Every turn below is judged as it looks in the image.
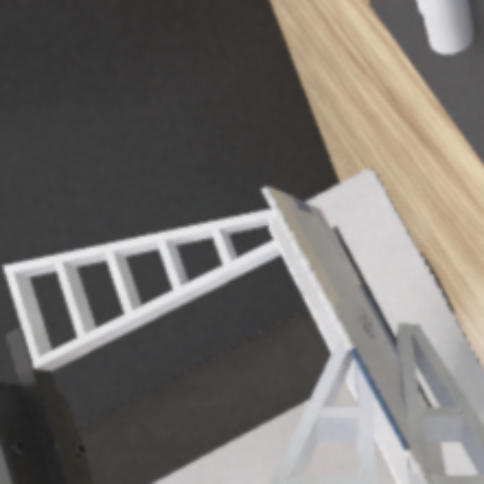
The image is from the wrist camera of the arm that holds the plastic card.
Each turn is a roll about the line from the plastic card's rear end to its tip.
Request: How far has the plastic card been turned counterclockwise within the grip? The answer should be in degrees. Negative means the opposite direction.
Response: 29
